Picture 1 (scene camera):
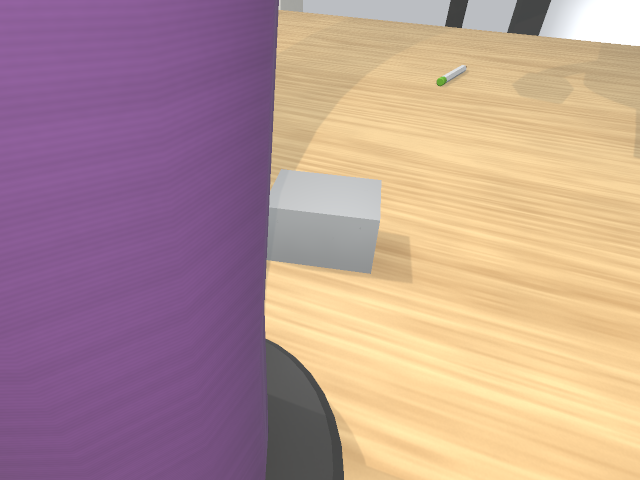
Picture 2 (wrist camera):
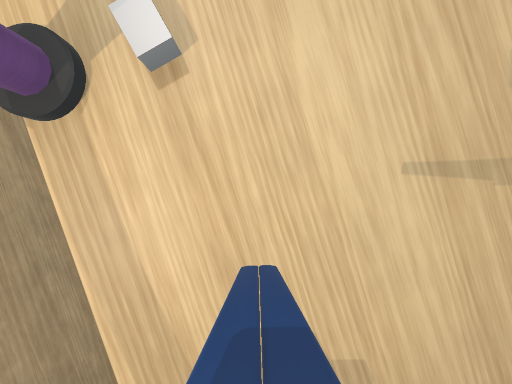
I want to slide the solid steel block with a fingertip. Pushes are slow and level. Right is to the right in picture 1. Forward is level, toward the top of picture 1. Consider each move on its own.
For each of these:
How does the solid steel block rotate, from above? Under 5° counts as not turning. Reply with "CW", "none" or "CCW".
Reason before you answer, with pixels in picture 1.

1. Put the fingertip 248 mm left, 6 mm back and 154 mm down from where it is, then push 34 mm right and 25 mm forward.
Center of mass: (324, 219)
Path: (230, 240) to (311, 210)
The line of the push goes through the center of mass.
The fingertip meets that side 45° from head-on, so it slides along it, and the force ends up left of the center of mass.
That turns it clockwise.
Answer: CW

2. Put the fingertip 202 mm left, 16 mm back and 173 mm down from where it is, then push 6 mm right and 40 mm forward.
Center of mass: (324, 219)
Path: (335, 292) to (344, 237)
Looking along the push, its line passes 11 mm right of the center of mass.
Pushing on the right turns it counterclockwise.
Answer: CCW

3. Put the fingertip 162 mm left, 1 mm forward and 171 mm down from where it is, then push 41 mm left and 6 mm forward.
Center of mass: (324, 219)
Path: (417, 266) to (331, 254)
Looking along the push, its line passes 16 mm left of the center of mass.
Pushing on the left turns it clockwise.
Answer: CW

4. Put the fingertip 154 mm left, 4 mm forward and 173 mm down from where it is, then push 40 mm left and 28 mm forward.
Center of mass: (324, 219)
Path: (432, 265) to (346, 228)
Looking along the push, its line passes 14 mm right of the center of mass.
Pushing on the right turns it counterclockwise.
Answer: CCW

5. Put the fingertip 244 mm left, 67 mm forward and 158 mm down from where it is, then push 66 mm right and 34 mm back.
Center of mass: (324, 219)
Path: (260, 170) to (379, 205)
Looking along the push, its line passes 21 mm left of the center of mass.
Pushing on the left turns it clockwise.
Answer: CW

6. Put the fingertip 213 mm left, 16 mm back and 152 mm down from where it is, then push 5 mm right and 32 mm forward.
Center of mass: (324, 219)
Path: (312, 254) to (323, 211)
The line of the push goes through the center of mass.
That leaves almost no lever to turn it.
Answer: none
